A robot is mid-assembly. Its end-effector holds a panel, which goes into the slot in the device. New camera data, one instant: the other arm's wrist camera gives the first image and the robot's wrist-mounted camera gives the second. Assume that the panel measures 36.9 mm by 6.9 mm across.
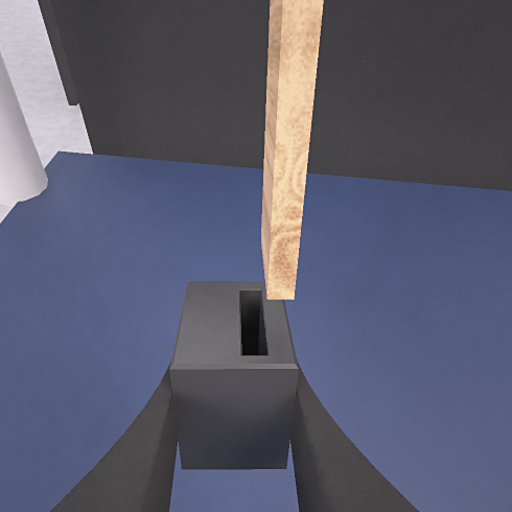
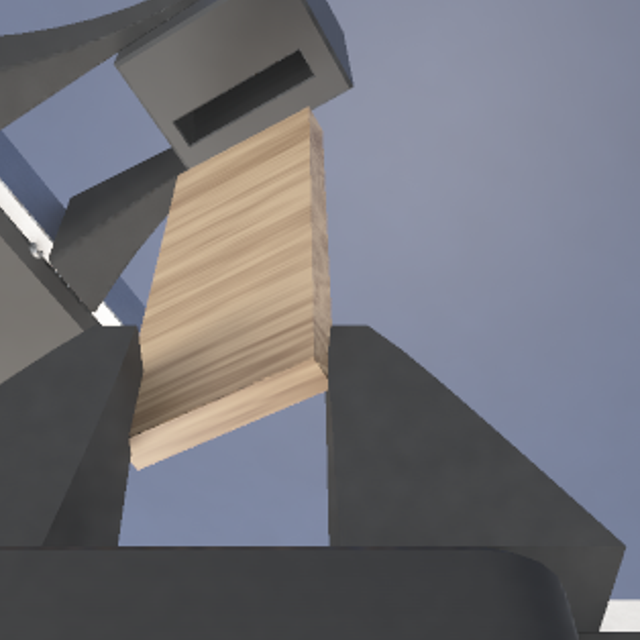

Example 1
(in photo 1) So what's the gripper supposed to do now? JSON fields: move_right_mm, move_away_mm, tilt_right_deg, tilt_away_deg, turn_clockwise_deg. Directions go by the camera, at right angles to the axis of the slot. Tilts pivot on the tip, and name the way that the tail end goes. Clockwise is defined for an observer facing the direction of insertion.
{"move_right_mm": -6.3, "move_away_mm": 0.9, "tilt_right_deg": 0, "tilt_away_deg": 1, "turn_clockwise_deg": -1}
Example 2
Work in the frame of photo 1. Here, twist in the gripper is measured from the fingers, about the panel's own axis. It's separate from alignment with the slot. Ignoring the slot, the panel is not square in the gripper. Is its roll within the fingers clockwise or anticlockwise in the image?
Anticlockwise
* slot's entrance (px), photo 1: (252, 318)
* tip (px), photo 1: (275, 266)
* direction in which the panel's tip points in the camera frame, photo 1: [0.00, 0.82, 0.57]
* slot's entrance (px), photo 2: (243, 99)
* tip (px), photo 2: (249, 153)
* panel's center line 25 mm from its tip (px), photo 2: (244, 201)
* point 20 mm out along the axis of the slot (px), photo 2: (240, 130)
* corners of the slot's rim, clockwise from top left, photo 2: (174, 122), (299, 49), (314, 75), (190, 145)
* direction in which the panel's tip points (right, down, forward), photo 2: [0.00, -0.60, 0.80]
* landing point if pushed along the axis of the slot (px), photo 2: (250, 121)
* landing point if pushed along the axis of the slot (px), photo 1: (271, 320)
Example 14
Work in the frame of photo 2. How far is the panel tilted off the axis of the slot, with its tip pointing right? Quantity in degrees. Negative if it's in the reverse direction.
1
